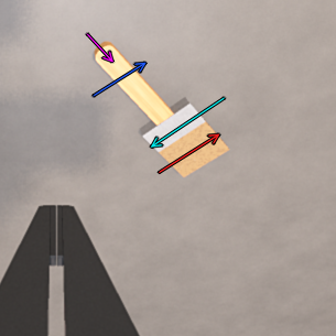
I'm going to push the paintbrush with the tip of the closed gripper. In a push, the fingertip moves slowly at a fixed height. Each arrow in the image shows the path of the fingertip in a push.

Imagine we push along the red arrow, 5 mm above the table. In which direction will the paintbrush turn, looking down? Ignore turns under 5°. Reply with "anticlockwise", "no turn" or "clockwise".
anticlockwise

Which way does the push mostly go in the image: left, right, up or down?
right

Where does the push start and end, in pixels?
From [159, 172] to [218, 134]
